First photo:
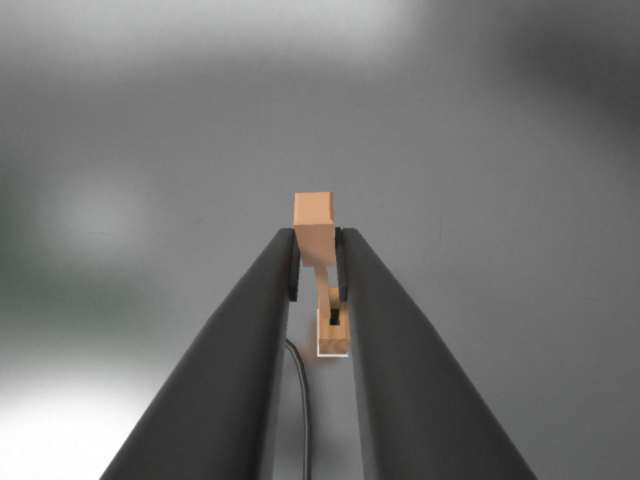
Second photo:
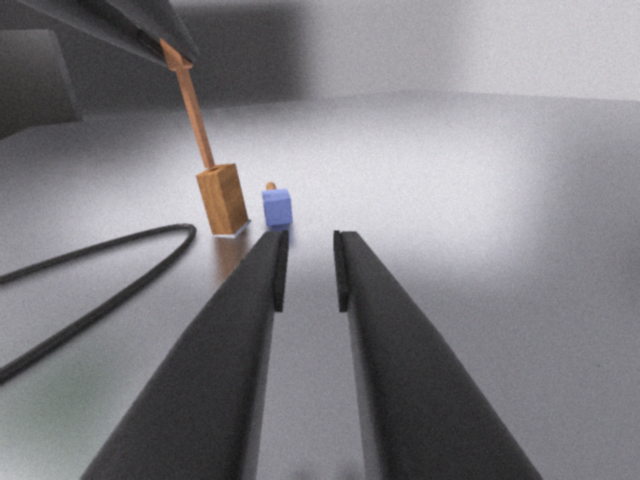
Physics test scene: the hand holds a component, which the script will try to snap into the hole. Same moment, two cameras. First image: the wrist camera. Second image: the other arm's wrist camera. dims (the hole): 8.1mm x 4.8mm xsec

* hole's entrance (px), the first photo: (334, 317)
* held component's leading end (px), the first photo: (326, 311)
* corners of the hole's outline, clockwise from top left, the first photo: (329, 308), (339, 308), (339, 325), (329, 325)
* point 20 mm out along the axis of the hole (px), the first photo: (336, 303)
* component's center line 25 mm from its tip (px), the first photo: (324, 291)
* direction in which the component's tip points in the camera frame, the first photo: [0.06, 0.53, 0.85]
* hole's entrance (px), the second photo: (213, 169)
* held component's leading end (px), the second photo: (210, 167)
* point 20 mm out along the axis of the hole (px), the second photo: (205, 137)
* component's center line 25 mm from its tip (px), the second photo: (198, 127)
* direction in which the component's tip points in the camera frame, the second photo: [0.18, 0.91, 0.36]
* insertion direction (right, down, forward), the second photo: [0.14, 0.90, 0.40]
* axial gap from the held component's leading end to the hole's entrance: 1.5 mm
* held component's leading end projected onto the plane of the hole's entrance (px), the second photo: (210, 169)
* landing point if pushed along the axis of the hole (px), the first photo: (326, 312)

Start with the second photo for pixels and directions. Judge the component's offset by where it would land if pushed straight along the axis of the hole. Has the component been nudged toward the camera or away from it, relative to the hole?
Away from it

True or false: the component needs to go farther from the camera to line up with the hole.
False

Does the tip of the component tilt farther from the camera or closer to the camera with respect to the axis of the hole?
closer

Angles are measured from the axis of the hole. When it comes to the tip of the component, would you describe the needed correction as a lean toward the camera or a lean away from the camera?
Away

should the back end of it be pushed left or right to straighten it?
right

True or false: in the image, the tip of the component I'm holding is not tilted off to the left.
True

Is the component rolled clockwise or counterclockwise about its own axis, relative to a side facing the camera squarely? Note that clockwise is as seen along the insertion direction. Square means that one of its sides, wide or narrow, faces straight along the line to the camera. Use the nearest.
clockwise

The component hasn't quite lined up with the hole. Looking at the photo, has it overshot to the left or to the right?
It has overshot to the left.

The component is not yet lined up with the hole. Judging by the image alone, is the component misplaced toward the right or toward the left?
Toward the left
